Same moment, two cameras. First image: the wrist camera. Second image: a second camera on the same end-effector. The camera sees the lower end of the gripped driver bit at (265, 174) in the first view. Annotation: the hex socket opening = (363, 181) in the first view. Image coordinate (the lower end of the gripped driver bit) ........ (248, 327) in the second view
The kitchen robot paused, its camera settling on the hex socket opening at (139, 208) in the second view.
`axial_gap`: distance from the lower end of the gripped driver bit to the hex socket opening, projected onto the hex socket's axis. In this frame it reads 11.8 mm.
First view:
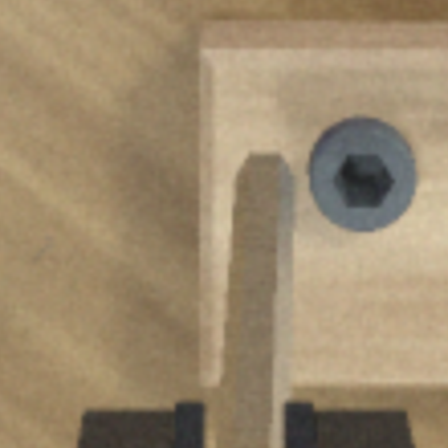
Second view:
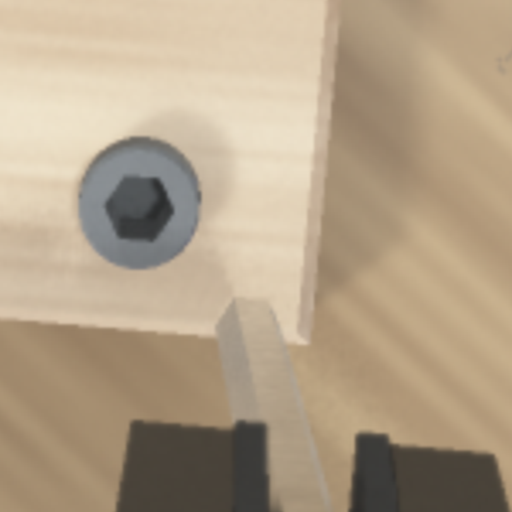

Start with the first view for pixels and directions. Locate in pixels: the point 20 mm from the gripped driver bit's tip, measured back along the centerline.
(260, 288)

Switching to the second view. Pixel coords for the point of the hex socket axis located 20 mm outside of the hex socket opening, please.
(134, 280)

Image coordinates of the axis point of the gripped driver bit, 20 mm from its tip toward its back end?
(264, 394)

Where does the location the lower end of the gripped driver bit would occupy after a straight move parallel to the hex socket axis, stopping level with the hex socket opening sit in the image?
(244, 282)

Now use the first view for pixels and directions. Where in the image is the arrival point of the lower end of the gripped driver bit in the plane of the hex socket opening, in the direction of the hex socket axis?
(264, 126)

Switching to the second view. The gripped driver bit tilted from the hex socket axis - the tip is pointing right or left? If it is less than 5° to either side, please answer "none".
none

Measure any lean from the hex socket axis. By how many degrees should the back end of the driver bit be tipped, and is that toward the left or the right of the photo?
2°, toward the left.

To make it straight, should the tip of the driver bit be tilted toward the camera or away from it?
The tip should be tilted 5° toward the camera.

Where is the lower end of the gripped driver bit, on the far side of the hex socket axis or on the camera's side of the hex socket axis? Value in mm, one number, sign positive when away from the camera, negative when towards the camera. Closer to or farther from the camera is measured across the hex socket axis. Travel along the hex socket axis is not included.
6.5

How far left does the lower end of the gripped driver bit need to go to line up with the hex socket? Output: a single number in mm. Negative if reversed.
9.2

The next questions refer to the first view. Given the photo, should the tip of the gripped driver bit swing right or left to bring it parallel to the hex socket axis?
left
